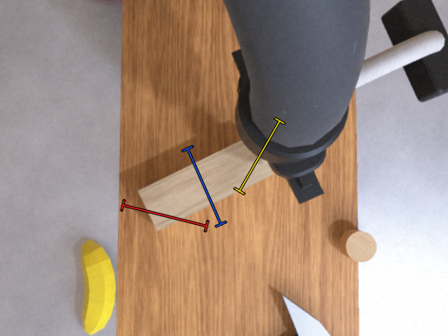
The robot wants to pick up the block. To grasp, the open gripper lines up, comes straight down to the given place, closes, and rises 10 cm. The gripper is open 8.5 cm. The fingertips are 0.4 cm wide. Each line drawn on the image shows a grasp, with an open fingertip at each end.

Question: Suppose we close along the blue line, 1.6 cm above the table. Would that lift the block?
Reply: Yes
